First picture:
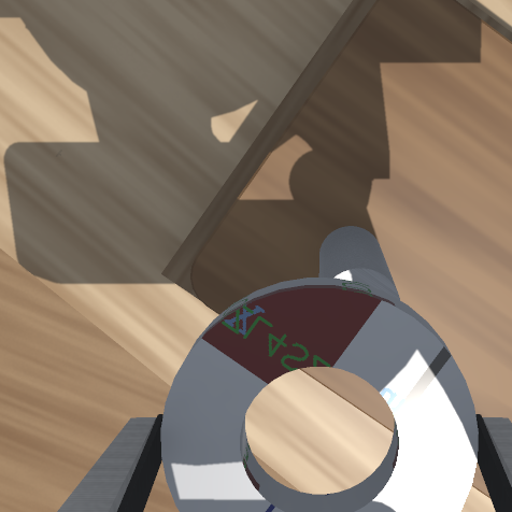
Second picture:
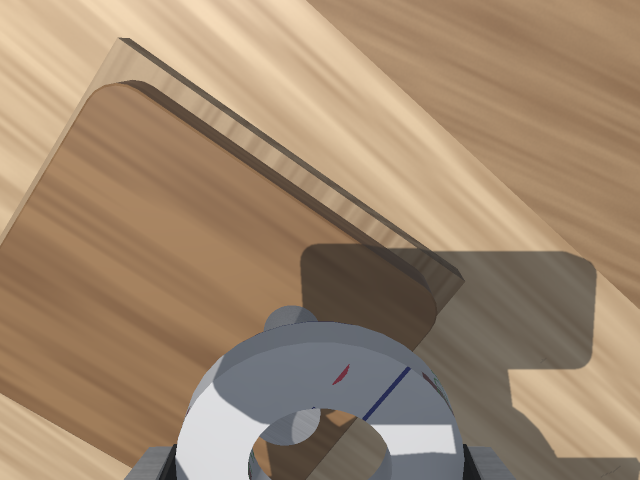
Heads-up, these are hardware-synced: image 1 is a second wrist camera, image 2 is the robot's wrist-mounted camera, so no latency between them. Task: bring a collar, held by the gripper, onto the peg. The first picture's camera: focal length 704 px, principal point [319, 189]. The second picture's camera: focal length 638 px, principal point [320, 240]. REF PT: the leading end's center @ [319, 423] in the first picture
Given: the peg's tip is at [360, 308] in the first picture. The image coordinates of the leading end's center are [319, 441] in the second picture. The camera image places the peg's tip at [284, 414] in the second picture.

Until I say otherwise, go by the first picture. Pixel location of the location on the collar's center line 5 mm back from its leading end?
[319, 437]
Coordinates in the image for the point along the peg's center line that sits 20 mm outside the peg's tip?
[367, 346]
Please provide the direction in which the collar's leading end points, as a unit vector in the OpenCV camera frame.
[0.01, -0.09, 1.00]
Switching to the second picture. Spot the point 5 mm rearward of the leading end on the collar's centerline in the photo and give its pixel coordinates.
[319, 461]
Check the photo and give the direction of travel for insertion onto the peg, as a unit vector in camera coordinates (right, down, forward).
[0.00, -0.29, 0.96]
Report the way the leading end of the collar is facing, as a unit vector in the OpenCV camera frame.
[-0.01, -0.34, 0.94]
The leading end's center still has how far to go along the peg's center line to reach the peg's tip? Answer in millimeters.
24.9 mm
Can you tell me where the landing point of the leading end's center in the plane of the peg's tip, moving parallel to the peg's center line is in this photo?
[319, 370]
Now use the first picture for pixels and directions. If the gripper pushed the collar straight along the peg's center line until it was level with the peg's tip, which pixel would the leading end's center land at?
[319, 361]
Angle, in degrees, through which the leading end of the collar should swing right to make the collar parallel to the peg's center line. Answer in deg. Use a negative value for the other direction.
-0.1
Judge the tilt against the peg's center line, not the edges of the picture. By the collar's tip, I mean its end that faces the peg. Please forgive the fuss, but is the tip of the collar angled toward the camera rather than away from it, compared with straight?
No
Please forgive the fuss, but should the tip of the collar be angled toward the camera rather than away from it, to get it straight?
Yes
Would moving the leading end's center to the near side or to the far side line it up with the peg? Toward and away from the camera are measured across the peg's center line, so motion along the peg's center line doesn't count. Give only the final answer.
near side
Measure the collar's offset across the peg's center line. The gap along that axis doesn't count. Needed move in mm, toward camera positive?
9.8 mm
